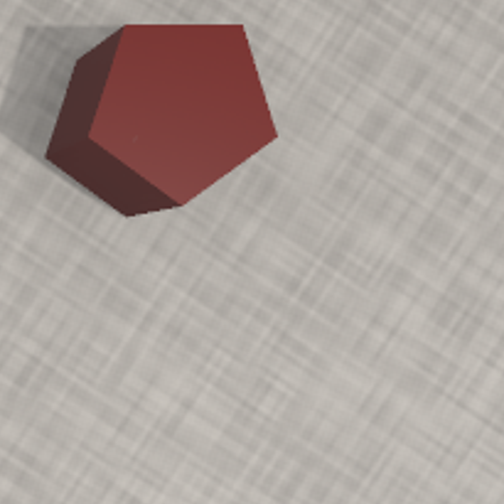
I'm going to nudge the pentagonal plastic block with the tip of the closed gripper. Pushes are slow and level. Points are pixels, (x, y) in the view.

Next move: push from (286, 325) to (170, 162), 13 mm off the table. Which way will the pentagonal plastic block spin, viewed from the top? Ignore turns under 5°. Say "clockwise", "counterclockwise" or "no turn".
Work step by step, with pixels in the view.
In the view, it goes mostly up.
The center of mass is at (153, 119). Projected to the push's height, it's at (144, 123).
The push's line passes through the center of mass.
Pushing up, through the center of mass, slides it with almost no turn.
Answer: no turn
